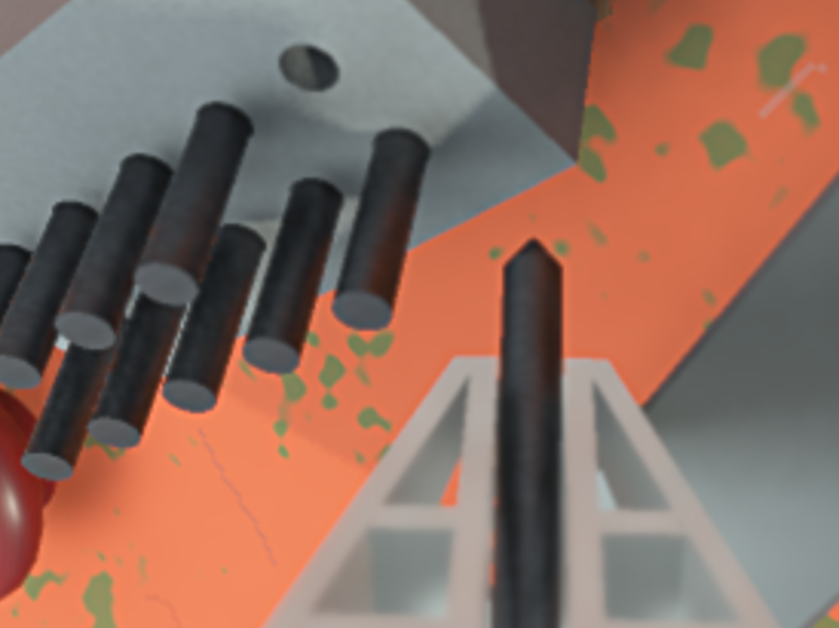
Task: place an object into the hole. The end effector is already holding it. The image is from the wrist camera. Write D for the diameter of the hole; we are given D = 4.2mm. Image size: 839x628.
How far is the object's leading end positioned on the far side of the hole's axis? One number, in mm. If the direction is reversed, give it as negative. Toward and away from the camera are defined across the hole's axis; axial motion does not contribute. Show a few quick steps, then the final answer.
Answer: Leading end at [533, 242], hole at [309, 68]
Gap along the axis ≈ 8.6 mm
Pushed straight in, it lands at [547, 151]
Its miss has a component of 23.2 px away from the camera
Scale that way ≈ 10.5 px/mm
Offset = 23.2 / 10.5 = 2.2 mm
Final answer: 2.2

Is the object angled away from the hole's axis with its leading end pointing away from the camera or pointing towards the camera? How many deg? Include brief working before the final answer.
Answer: Leading end at [533, 242]
20 mm back along its center line: [527, 513]
If it were straight, that would be at [495, 499]
The difference has a component of 10.0 px away from the camera
At about 9.06 px/mm, that's 10.0 / 9.06 = 1.1 mm
Its rear end leans asin(1.1 / 20) = 3° that way, so its leading end points towards the camera
Final answer: towards, 3°

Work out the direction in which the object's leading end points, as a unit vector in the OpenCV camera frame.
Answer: [0.01, -0.83, 0.56]

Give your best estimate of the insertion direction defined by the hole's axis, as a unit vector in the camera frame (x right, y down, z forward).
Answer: [0.11, -0.78, 0.62]

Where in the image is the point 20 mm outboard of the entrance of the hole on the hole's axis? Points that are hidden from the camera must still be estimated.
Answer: [237, 293]
